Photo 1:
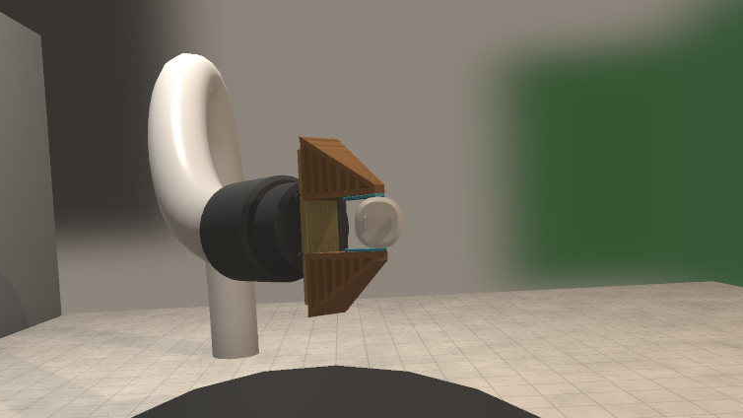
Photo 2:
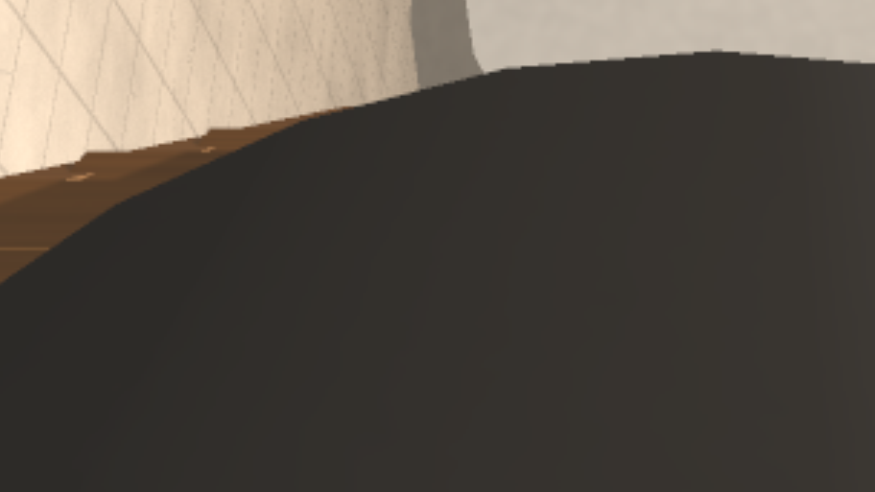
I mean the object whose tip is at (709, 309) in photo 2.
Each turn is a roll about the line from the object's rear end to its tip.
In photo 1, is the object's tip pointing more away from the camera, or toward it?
Toward
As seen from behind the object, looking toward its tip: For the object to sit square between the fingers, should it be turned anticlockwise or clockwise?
Clockwise
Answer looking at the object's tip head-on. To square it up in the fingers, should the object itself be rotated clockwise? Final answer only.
No
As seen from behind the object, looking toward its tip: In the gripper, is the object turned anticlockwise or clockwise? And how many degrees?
Anticlockwise, 2°
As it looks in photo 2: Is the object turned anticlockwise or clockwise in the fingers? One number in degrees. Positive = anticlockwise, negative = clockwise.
2
